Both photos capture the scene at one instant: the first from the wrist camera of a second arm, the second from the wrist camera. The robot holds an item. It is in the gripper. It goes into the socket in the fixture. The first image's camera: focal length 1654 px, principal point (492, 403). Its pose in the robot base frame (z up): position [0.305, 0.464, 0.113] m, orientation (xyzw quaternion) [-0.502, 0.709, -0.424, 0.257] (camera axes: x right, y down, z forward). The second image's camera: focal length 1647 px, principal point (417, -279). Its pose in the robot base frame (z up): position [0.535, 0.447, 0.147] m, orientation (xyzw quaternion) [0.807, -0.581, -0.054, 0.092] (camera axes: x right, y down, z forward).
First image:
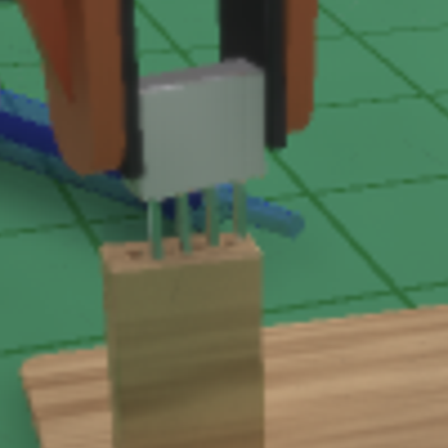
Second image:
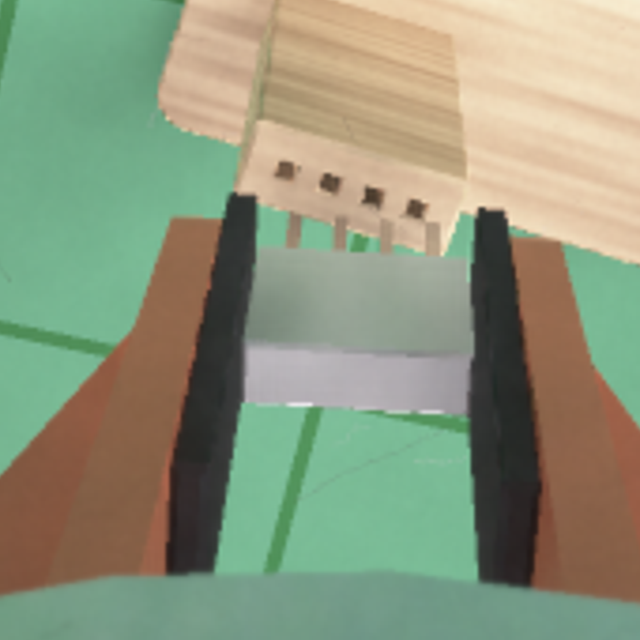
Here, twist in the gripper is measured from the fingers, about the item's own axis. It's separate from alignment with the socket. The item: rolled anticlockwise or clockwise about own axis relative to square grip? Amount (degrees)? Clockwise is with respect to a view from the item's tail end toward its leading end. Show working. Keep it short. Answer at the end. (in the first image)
Across its leading end, its midline runs from (152, 259) to (244, 237)
Square in the fingers, that would run from (152, 259) to (244, 237)
So it's rolled about 0°
Final answer: 0°
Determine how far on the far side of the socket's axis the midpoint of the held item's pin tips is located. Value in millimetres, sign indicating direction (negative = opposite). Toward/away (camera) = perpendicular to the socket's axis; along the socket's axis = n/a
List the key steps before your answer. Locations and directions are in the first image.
The first image: leading end at (199, 248), socket at (181, 248)
The second image: leading end at (363, 224), socket at (351, 191)
Let g be the gap along the axis, d the offset away from the first image's camera, and s the offset to the right in the first image
s ≈ 2.0 mm
In the first image it looks 0.0 mm out along the axis: 0.9 g + 0.43 d = 0.0
In the second image it looks 2.4 mm out along the axis: 0.47 g - 0.78 d + 0.41 s = 2.4
Solving: g = 0.8 mm, d = -1.6 mm
Final answer: -1.6
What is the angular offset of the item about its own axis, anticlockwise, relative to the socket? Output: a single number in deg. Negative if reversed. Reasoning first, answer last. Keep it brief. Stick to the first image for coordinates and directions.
Across its leading end, its midline runs from (152, 259) to (244, 237)
Matched to the socket, that would run from (148, 254) to (249, 242)
So it's rolled about 14° anticlockwise
Final answer: 14
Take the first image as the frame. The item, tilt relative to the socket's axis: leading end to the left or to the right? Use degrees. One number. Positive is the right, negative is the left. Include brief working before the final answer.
Leading end at (199, 248)
20 mm back along its center line: (191, 78)
If it were straight, that would be at (193, 78)
The difference has a component of 2.9 px to the left
At about 9.49 px/mm, that's 2.9 / 9.49 = 0.3 mm
Its tail end leans asin(0.3 / 20) = 1° that way, so its leading end points to the right
Final answer: 1
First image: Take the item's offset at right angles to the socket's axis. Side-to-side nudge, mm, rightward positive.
-2.0 mm
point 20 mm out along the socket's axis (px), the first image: (174, 80)
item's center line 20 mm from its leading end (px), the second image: (357, 377)
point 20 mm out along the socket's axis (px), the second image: (345, 341)
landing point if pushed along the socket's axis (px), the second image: (364, 219)
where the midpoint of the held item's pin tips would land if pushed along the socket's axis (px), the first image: (199, 254)
